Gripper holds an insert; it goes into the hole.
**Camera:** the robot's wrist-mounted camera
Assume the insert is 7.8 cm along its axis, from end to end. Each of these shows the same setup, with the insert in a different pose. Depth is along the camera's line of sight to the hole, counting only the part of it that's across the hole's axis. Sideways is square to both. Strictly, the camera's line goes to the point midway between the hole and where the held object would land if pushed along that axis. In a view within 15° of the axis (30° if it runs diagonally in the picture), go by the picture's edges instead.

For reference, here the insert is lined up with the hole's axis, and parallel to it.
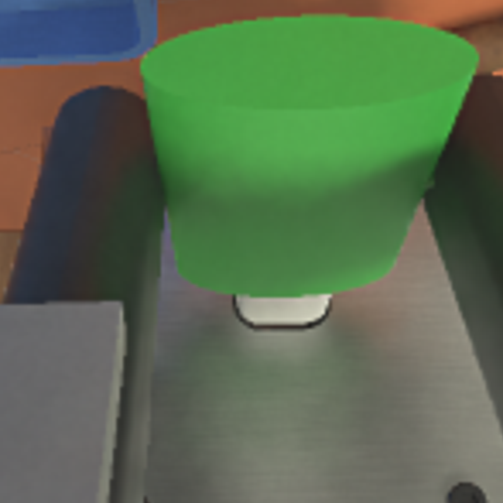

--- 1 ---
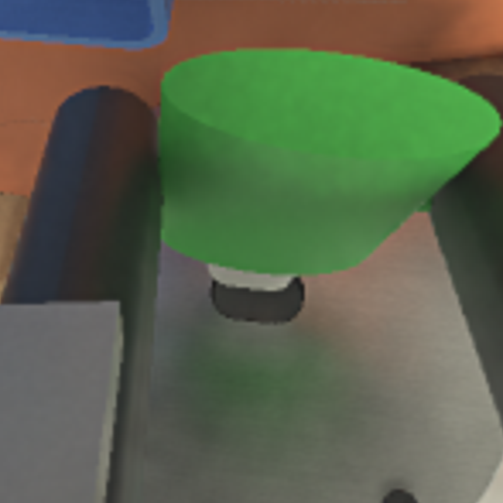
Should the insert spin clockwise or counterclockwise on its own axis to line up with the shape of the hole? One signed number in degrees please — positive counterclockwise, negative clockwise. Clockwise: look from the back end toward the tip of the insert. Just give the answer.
-1.4
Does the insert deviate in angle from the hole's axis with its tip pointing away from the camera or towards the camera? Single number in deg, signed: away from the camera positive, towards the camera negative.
7.4
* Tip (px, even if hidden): (251, 259)
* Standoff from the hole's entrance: 9.4 mm

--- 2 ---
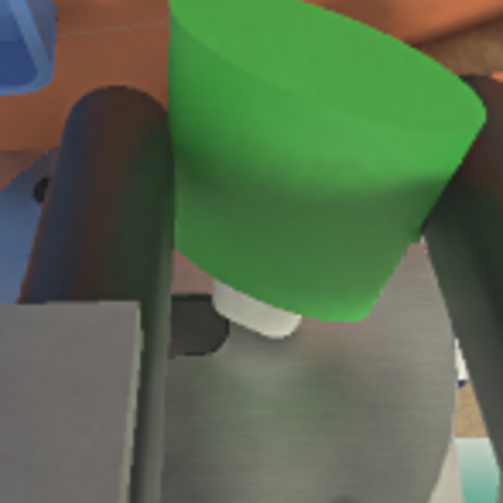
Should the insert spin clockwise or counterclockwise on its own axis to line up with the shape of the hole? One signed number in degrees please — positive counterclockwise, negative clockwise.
25.2
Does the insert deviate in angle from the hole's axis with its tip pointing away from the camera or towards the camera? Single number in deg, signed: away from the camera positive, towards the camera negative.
-0.9
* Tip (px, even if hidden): (257, 301)
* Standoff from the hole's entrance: 7.5 mm

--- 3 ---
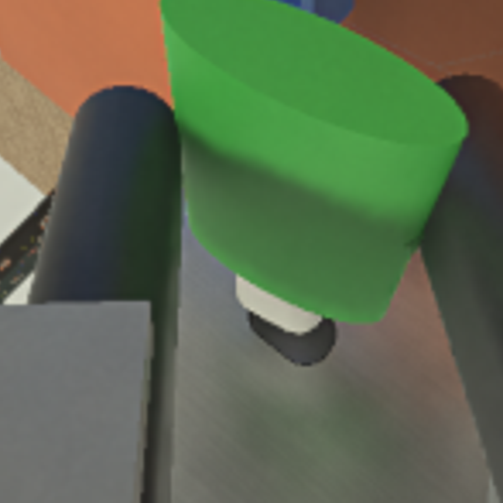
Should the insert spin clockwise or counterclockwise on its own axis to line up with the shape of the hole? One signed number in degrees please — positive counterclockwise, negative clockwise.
-11.2
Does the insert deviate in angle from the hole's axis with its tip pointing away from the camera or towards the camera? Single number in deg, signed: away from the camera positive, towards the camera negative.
3.1
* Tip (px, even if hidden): (280, 295)
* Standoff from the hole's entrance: 12.0 mm

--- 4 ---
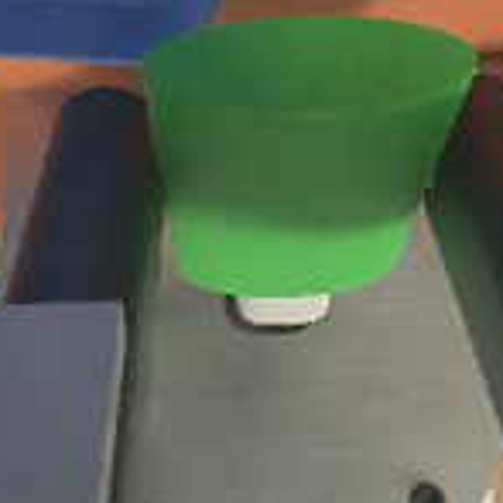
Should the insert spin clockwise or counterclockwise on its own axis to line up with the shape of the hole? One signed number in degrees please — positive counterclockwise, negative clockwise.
0.0
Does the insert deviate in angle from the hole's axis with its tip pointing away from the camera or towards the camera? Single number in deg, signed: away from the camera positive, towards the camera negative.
8.0
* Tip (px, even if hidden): (282, 295)
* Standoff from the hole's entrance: 7.8 mm

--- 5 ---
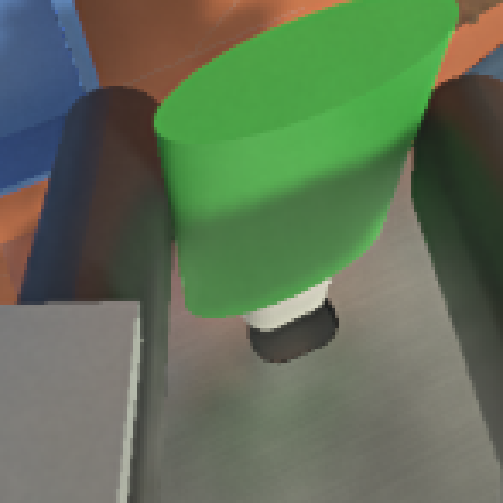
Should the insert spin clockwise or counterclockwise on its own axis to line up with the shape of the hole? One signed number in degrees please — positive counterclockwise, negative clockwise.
-3.0
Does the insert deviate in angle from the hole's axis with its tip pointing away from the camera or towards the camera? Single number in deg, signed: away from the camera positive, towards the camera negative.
0.3
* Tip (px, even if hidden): (281, 293)
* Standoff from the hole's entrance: 15.1 mm

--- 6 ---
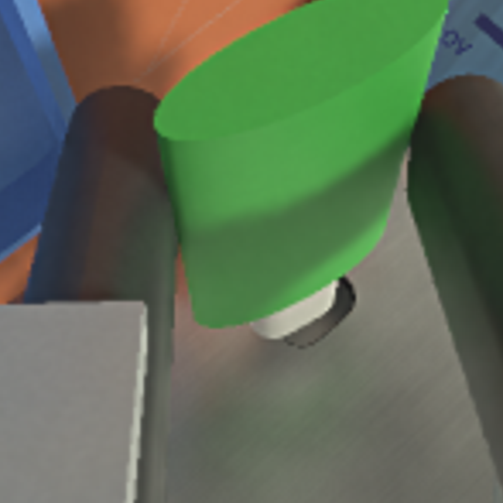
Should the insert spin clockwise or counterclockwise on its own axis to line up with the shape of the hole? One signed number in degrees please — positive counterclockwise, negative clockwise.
10.7
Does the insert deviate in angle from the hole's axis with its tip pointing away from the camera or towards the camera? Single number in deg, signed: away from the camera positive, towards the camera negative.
-0.6
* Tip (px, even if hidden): (288, 300)
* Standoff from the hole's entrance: 14.3 mm

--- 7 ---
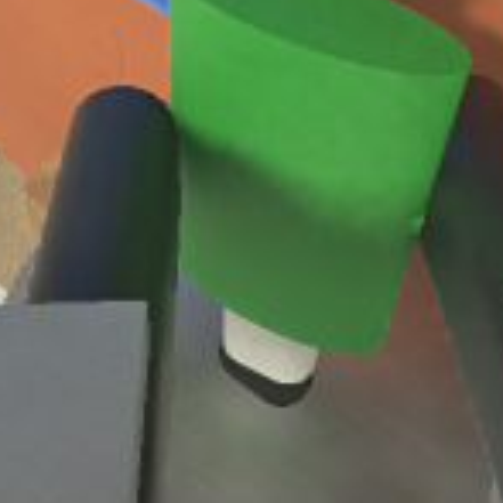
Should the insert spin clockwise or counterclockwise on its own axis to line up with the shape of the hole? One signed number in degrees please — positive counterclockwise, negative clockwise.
-9.1
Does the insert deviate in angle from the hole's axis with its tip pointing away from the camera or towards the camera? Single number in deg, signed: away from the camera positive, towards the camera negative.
-8.3
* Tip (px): (270, 347)
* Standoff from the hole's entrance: 8.4 mm
